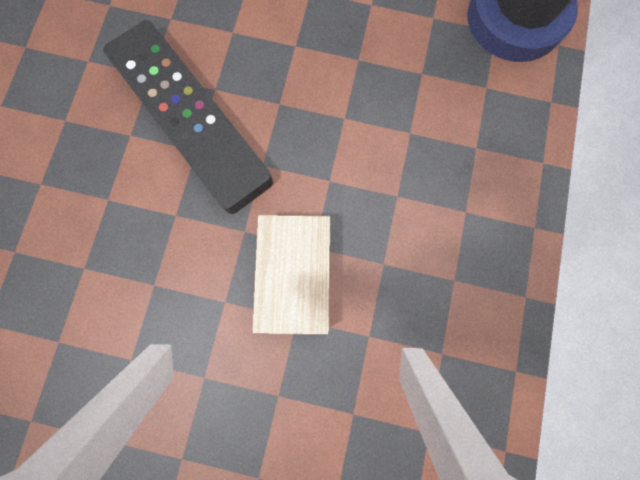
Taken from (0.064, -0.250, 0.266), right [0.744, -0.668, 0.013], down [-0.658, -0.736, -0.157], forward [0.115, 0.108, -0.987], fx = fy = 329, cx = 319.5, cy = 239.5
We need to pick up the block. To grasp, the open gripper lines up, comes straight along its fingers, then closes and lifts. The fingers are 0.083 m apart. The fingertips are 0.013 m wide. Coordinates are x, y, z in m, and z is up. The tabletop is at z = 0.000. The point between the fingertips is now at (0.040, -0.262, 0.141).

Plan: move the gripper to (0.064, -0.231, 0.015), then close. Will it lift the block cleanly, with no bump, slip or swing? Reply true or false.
true

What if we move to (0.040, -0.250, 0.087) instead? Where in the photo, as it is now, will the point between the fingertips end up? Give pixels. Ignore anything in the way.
(281, 324)

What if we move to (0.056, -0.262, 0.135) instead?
(321, 329)

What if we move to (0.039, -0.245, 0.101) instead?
(270, 318)

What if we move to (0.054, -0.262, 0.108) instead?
(316, 326)
